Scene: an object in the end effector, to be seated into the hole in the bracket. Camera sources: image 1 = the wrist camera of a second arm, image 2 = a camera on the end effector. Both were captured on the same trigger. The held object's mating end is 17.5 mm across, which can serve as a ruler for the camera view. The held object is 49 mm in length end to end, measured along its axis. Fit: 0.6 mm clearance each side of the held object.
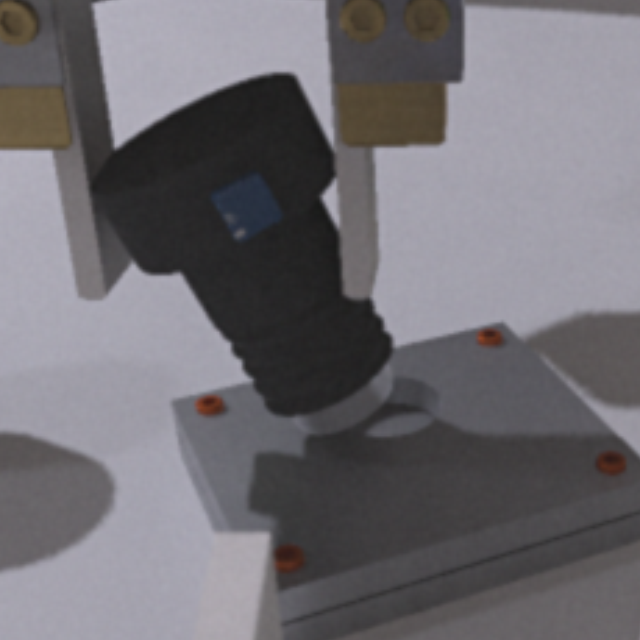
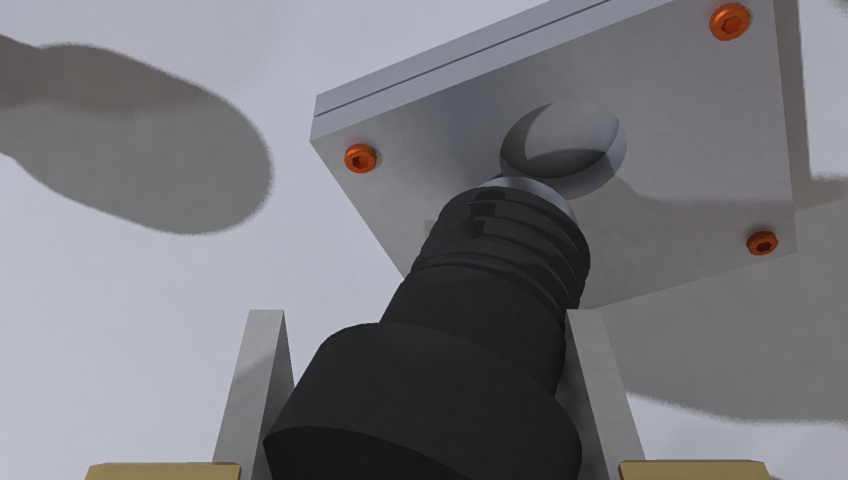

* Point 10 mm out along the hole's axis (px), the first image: (383, 354)
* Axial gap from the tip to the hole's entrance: 6 mm
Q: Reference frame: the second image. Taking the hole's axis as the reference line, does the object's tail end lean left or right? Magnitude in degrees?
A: 21 deg left
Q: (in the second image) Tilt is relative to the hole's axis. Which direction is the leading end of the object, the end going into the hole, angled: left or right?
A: right
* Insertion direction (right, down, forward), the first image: [0.01, 0.83, 0.56]
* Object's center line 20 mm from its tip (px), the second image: (481, 319)
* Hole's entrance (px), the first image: (386, 405)
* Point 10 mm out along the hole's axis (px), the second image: (574, 198)
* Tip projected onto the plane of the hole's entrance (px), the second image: (517, 194)
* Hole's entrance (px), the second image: (562, 154)
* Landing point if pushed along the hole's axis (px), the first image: (348, 432)
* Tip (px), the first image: (345, 401)
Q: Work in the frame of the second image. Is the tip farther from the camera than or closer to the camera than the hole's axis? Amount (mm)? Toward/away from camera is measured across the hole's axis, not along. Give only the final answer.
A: 6 mm farther
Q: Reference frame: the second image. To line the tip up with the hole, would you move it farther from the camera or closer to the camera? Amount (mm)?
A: 6 mm closer
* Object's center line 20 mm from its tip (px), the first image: (287, 299)
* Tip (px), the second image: (522, 221)
